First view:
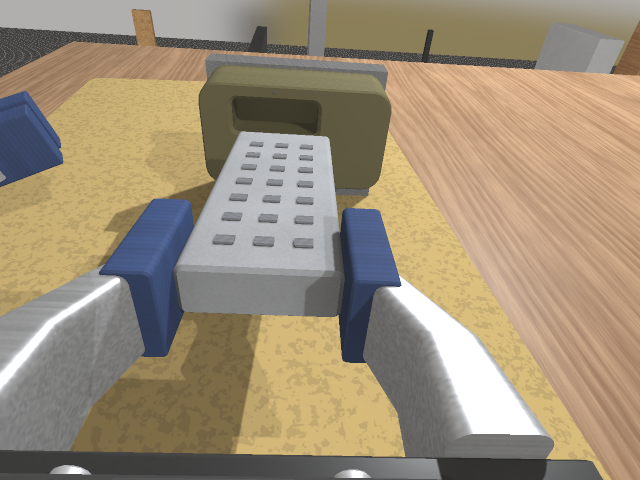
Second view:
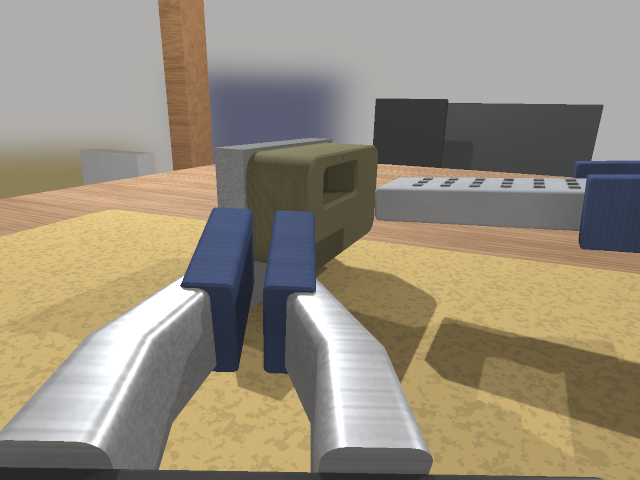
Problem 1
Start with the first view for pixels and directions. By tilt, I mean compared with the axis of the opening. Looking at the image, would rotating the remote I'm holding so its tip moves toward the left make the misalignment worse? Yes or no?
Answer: No
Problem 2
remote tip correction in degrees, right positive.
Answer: -2
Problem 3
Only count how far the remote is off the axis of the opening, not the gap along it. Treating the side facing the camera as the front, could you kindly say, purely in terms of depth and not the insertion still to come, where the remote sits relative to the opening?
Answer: Behind it
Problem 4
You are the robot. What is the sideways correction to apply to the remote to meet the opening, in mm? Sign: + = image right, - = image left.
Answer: -6 mm
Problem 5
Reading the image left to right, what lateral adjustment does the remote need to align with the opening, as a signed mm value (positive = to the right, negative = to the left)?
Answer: -6 mm
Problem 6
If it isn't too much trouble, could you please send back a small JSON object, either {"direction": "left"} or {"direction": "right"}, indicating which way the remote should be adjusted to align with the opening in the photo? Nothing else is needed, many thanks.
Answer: {"direction": "left"}
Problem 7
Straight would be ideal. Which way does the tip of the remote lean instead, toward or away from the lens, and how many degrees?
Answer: Away from the lens, 4°
